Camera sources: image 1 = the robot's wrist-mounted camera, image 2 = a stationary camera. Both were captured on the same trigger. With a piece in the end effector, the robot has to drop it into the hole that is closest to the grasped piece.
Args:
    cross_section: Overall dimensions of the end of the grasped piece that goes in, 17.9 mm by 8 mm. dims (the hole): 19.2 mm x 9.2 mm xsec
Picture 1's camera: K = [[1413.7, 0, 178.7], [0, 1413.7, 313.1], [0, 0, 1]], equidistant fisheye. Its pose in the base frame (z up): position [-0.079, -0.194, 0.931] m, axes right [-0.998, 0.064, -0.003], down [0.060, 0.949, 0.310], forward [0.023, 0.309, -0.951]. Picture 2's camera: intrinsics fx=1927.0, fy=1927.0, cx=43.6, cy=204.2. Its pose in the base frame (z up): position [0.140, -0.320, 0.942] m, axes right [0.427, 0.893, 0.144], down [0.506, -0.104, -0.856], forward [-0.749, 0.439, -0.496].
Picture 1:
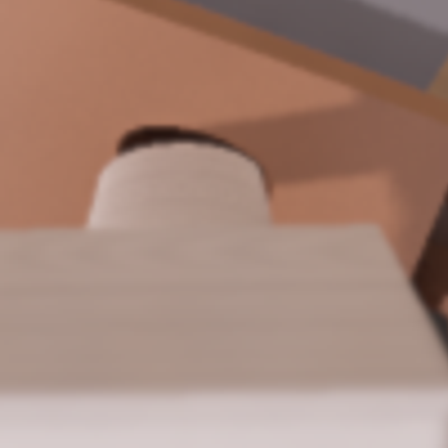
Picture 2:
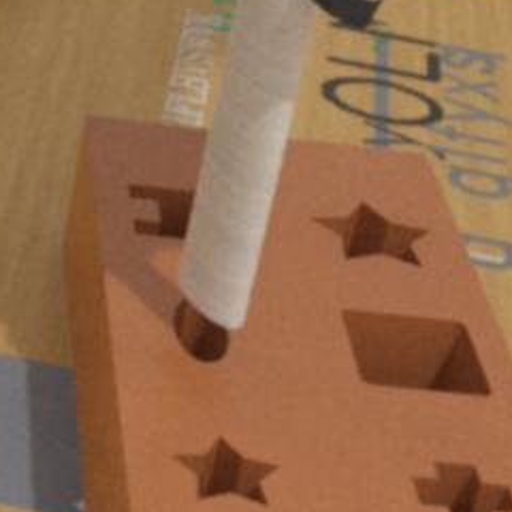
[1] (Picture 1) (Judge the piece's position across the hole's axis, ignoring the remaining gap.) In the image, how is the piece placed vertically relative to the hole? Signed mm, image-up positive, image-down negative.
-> +1 mm
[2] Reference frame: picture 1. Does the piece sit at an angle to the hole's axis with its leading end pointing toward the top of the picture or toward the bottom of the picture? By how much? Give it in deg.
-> 0°
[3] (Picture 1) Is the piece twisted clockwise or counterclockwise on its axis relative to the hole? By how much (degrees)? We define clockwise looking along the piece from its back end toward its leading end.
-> counterclockwise, 21°
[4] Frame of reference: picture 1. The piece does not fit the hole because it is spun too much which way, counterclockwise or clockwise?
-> counterclockwise
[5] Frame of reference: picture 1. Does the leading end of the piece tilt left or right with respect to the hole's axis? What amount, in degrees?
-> 0°
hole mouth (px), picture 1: [195, 170]
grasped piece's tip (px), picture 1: [180, 179]
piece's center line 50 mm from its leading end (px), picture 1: [179, 320]
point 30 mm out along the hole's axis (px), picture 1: [197, 236]
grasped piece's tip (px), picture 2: [210, 297]
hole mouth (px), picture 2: [201, 329]
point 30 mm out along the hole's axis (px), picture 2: [236, 173]
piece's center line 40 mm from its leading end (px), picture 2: [259, 79]
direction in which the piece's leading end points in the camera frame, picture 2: [-0.14, 0.86, 0.50]
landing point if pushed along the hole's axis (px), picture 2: [201, 335]
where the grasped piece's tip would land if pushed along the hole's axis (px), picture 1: [180, 164]
